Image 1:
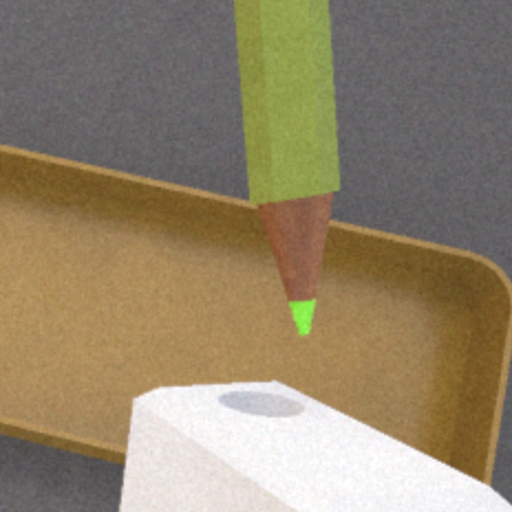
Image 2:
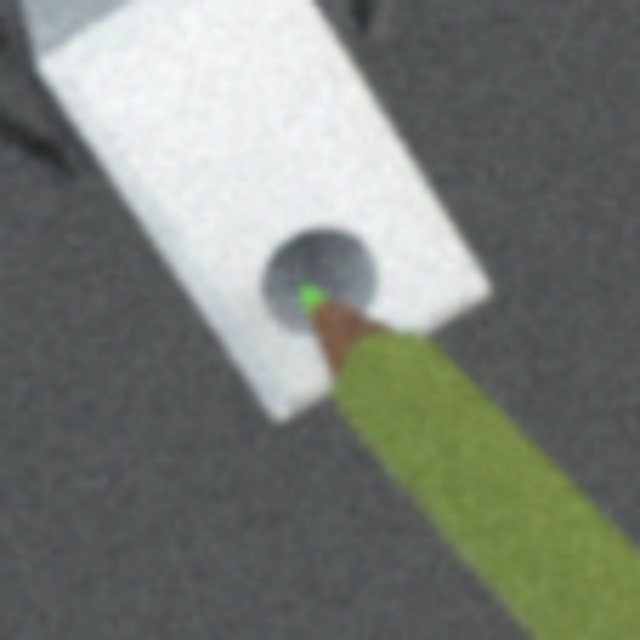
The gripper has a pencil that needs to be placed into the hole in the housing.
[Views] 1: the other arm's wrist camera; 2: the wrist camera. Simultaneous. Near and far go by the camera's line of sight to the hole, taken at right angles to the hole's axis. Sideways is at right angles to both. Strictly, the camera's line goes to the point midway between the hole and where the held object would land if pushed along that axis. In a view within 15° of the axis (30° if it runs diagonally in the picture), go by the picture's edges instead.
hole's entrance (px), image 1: (260, 403)
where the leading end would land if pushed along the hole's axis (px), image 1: (289, 414)

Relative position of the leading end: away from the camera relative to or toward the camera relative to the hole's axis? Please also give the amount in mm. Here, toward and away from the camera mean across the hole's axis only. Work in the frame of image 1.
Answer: 2.2 mm toward
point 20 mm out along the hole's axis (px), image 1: (297, 193)
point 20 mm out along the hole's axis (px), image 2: (381, 402)
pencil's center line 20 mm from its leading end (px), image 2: (443, 442)
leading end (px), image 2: (304, 291)
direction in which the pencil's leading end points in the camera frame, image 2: [-0.22, -0.45, 0.87]
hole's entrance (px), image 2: (319, 282)

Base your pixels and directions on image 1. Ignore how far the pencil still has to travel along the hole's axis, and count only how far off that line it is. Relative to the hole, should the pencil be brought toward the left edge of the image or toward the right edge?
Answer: It should be brought toward the left edge.

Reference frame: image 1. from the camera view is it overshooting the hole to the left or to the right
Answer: to the right
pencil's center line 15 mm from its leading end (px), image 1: (292, 166)

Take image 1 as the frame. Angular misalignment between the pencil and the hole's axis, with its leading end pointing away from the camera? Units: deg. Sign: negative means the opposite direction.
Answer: -3.9
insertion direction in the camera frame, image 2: [0.00, -0.39, 0.92]
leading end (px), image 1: (304, 333)

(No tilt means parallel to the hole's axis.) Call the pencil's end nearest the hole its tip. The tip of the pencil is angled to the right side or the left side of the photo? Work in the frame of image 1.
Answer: It is angled to the right side.
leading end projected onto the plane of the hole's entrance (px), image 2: (284, 249)
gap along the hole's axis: 7.8 mm

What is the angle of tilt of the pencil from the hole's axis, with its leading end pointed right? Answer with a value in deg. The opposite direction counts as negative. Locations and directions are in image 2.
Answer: -9.1

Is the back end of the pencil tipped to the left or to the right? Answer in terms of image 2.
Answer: right
